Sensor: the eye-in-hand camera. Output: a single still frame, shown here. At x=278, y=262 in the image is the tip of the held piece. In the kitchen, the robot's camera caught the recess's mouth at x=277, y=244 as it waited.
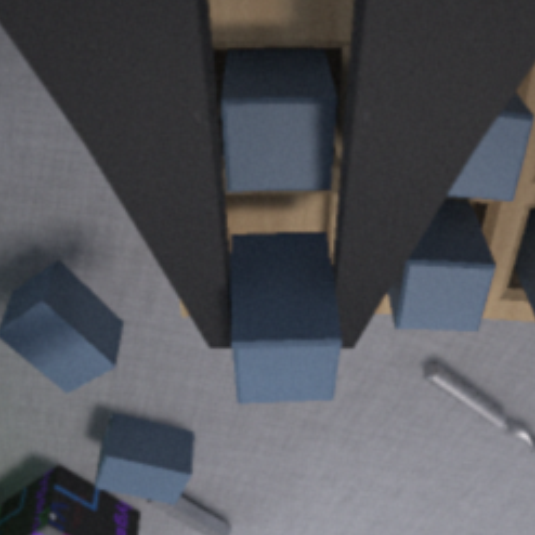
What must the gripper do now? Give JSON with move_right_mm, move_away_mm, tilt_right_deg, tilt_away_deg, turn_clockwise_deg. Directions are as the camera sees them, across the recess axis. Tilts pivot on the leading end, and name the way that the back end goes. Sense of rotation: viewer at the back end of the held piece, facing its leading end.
{"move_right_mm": -0.1, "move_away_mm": 3.0, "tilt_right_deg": -1, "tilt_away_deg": -9, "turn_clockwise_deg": 0}
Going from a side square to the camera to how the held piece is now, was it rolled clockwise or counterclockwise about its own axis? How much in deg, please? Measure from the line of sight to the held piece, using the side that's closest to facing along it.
clockwise, 3°
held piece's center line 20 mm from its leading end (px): x=285, y=360
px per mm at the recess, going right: 5.9
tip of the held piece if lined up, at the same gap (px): x=278, y=277
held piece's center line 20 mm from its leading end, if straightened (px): x=281, y=345
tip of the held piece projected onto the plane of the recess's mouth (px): x=277, y=230
